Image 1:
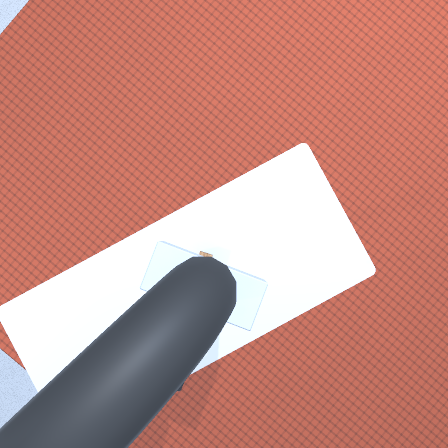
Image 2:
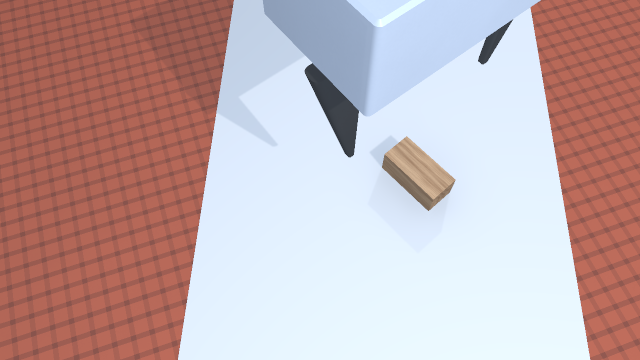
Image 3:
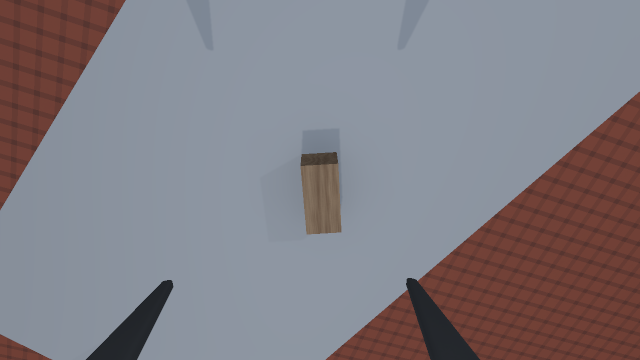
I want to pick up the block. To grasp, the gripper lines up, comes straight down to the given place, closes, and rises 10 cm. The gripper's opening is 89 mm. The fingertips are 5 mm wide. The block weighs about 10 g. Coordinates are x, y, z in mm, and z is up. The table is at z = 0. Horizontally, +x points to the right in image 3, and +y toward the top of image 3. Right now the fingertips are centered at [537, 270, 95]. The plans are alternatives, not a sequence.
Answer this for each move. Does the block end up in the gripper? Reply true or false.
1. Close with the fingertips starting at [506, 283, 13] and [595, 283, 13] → true
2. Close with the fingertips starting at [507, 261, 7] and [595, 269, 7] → true
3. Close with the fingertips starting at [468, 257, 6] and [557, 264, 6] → false
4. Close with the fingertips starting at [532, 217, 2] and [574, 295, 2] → false
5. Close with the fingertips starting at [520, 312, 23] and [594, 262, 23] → false
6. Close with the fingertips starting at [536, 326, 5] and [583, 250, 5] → false
